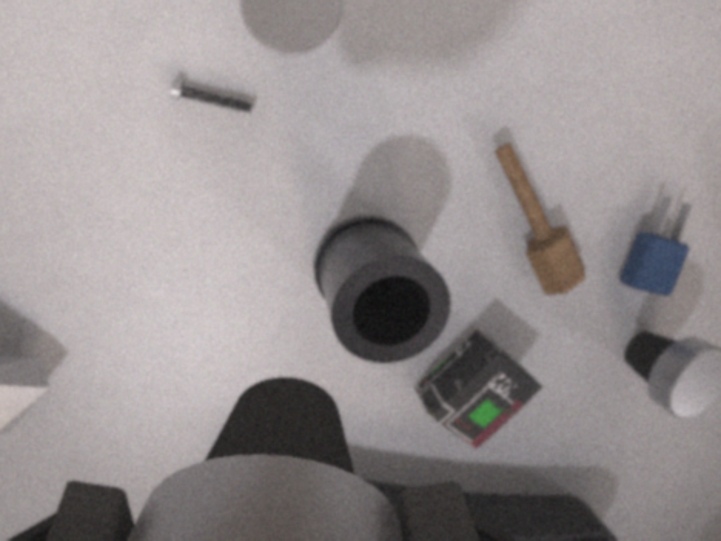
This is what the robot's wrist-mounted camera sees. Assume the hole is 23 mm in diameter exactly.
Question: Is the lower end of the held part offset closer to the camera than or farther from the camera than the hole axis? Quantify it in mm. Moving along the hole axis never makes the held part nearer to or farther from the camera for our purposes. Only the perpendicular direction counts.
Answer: 15.4 mm closer

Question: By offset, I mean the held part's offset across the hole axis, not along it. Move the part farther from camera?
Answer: Yes

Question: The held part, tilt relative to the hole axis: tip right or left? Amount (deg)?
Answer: 5° right

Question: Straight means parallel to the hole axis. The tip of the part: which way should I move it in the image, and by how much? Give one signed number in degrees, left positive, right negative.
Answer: 5°

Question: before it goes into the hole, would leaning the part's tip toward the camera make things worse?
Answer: yes

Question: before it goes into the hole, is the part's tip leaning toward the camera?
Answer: yes

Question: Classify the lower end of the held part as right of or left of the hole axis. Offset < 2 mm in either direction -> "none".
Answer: left
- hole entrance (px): (392, 311)
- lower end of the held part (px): (286, 417)
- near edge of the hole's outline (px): (382, 277)
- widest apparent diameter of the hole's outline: 81 px
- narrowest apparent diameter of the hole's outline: 68 px
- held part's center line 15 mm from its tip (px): (279, 469)
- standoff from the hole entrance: 69.9 mm
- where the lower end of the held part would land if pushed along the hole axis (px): (283, 293)
